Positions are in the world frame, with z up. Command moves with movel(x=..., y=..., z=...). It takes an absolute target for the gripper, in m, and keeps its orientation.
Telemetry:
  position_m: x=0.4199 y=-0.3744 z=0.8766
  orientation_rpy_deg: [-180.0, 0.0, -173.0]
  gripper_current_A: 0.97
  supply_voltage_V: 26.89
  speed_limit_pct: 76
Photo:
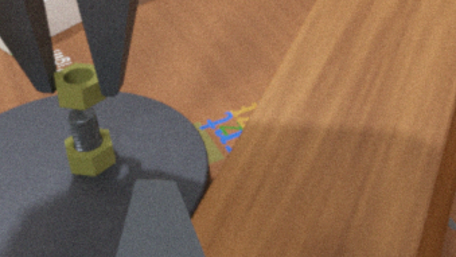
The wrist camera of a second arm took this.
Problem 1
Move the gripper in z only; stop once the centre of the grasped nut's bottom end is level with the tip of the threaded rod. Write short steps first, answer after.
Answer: Now at x=0.4199 y=-0.3744 z=0.8766
Move by x=0.0000 y=0.0000 z=-0.0041
x: 0.4199 + 0.0000 = 0.4199
y: -0.3744 + 0.0000 = -0.3744
z: 0.8766 - 0.0041 = 0.8725
So: movel(x=0.4199, y=-0.3744, z=0.8725)
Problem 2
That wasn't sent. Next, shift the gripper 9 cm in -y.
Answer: movel(x=0.4199, y=-0.4644, z=0.8766)
